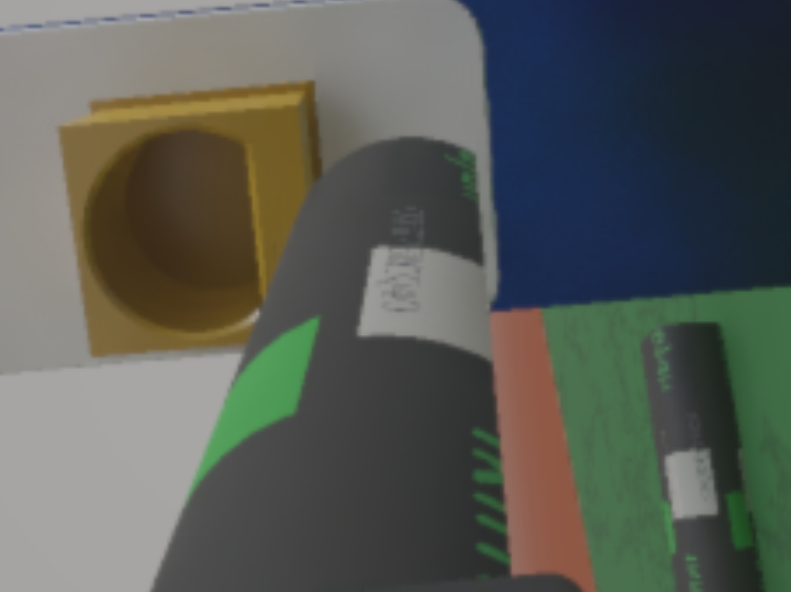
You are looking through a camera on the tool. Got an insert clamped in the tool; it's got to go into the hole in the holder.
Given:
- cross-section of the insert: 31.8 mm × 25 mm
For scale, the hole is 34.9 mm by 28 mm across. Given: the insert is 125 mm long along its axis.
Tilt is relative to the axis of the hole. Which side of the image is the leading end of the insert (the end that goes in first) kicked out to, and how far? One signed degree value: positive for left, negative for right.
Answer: -5°

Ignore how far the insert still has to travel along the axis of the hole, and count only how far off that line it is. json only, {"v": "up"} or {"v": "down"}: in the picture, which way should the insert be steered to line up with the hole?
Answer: {"v": "down"}

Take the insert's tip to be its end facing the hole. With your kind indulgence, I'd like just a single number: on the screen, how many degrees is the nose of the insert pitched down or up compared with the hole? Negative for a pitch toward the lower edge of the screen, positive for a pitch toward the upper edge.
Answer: +8°

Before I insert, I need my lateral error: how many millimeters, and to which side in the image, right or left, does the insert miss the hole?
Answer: 34.6 mm, right

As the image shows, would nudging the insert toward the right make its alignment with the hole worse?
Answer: Yes

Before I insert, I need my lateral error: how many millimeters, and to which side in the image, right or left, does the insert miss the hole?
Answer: 34.6 mm, right
